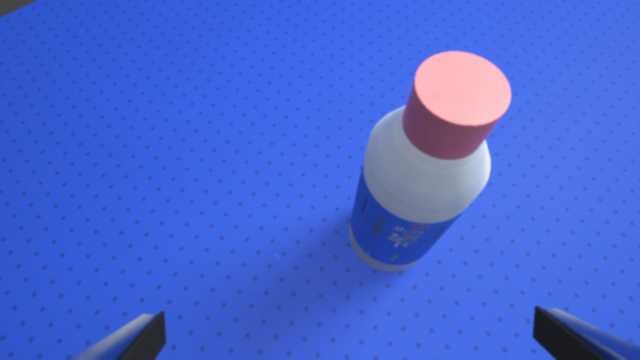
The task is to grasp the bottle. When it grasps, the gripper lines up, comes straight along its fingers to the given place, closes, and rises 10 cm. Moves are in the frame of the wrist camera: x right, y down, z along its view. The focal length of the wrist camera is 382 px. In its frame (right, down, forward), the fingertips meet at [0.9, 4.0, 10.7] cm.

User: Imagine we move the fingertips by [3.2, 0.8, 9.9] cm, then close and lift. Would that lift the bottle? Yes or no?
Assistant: No
